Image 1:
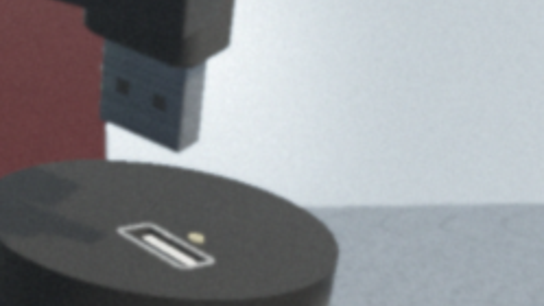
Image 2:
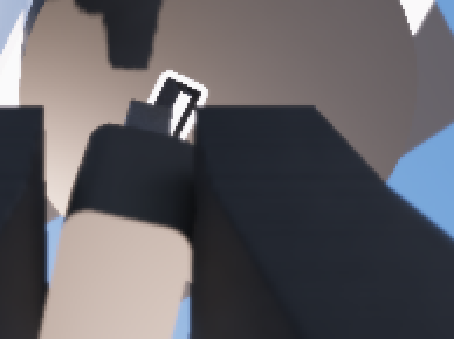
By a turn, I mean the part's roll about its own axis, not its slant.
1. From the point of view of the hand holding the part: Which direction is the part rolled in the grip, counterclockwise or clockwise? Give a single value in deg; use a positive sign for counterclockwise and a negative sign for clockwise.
-11

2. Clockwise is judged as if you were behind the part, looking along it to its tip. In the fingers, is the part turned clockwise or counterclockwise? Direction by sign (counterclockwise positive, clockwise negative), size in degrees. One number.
-11

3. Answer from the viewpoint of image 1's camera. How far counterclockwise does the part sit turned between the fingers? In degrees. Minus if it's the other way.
-11
